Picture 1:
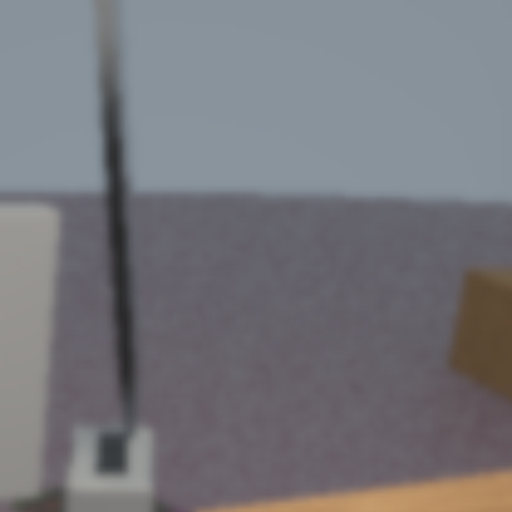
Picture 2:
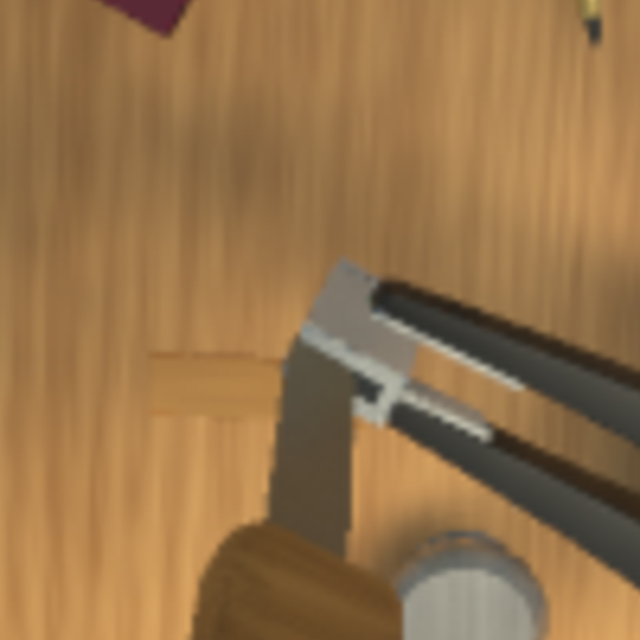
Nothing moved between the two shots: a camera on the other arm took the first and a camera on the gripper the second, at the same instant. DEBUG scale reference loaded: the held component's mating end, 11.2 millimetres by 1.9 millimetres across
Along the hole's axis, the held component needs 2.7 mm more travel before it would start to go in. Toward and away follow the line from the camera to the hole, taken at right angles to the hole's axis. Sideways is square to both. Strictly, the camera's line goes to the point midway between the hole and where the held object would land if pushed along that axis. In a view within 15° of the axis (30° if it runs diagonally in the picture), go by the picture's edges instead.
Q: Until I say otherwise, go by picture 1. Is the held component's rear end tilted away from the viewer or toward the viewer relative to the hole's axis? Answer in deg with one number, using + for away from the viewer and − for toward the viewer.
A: -8
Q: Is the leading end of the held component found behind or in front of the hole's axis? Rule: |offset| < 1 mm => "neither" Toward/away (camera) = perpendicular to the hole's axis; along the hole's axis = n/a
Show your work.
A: Picture 1: tip at (133,417), hole at (112,453)
Picture 2: tip at (322,354), hole at (343,376)
Let g be the gap along the axis, d the offset away from picture 1's camera, and s the offset to the right in picture 1
s ≈ 2.3 mm
In picture 1 it looks 4.2 mm out along the axis: 0.93 g + 0.37 d = 4.2
In picture 2 it looks -4.3 mm across the axis (right is positive): -0.99 d + 0.14 s = -4.3
Solving: g = 2.7 mm, d = 4.7 mm
Answer: Behind
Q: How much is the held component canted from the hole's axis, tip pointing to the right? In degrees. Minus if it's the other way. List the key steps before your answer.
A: Tip at (133,417)
30 mm back along its center line: (118,164)
If it were straight, that would be at (140,155)
The difference has a component of 21.7 px to the left
At about 9.43 px/mm, that's 21.7 / 9.43 = 2.3 mm
Its rear end leans asin(2.3 / 30) = 4° that way, so its tip points to the right
Answer: 4
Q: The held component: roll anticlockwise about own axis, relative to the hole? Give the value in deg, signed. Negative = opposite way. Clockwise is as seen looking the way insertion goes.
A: -3
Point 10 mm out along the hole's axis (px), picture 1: (113,368)
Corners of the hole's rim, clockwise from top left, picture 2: (312,346), (385,386), (373,405), (301,365)
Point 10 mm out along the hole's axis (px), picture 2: (335,395)
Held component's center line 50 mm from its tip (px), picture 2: (308,515)
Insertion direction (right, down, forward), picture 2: [0.09, -0.45, 0.89]
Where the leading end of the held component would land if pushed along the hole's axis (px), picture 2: (324,349)
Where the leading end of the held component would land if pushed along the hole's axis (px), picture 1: (133,439)
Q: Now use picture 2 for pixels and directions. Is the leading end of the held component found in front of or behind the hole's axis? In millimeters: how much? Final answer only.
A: In front, 2.8 mm
